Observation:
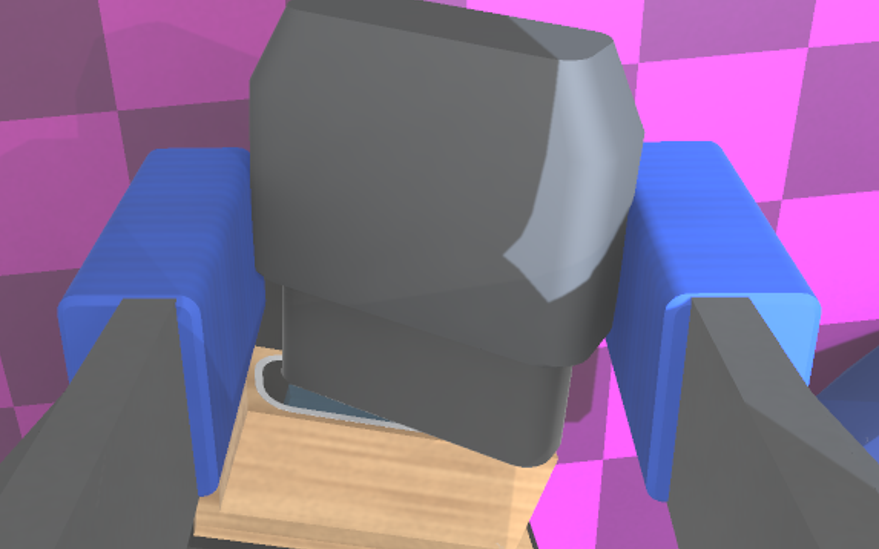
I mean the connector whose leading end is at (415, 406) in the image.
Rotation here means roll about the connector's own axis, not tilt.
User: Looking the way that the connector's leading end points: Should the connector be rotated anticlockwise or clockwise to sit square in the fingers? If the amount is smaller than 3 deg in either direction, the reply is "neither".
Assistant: Anticlockwise

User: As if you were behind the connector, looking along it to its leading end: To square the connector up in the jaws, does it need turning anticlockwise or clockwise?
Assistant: Anticlockwise

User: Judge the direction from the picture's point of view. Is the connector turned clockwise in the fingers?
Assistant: Yes
